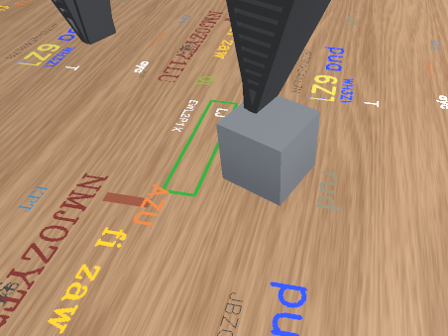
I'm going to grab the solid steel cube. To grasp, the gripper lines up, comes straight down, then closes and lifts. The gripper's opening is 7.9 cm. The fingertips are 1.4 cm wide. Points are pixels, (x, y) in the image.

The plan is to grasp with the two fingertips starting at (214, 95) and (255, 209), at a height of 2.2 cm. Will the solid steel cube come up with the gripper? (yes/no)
no
